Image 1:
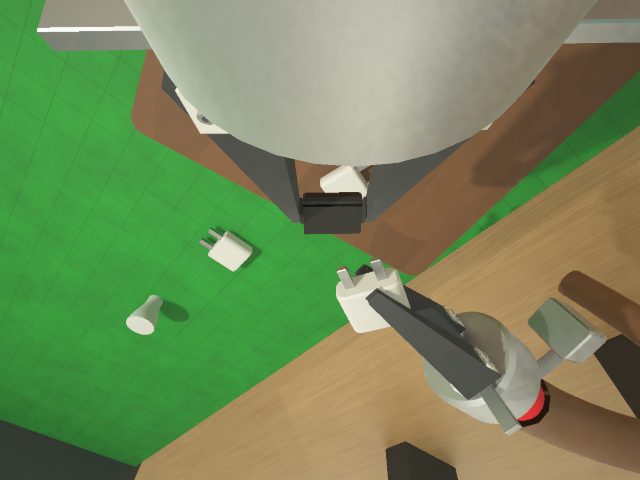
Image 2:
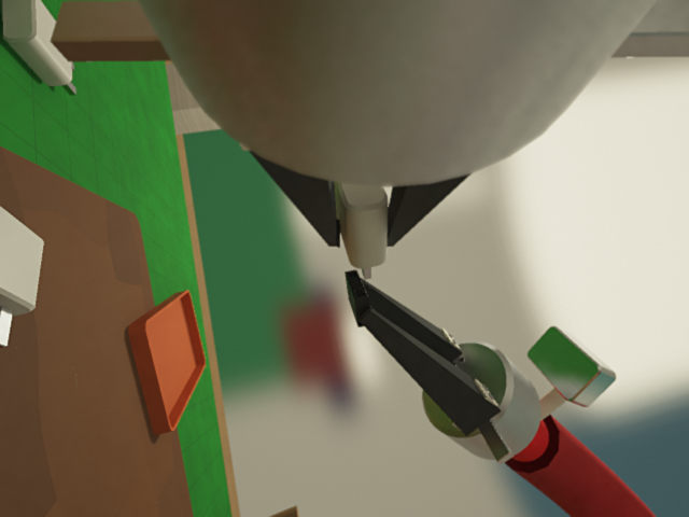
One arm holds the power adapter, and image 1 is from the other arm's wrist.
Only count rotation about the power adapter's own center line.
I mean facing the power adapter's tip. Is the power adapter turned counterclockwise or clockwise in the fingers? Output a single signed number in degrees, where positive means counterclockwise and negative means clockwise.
-13.2
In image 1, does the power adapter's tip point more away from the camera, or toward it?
toward
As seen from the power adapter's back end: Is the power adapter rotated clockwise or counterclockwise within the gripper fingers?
counterclockwise
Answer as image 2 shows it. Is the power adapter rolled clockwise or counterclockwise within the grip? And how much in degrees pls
counterclockwise, 13.2°
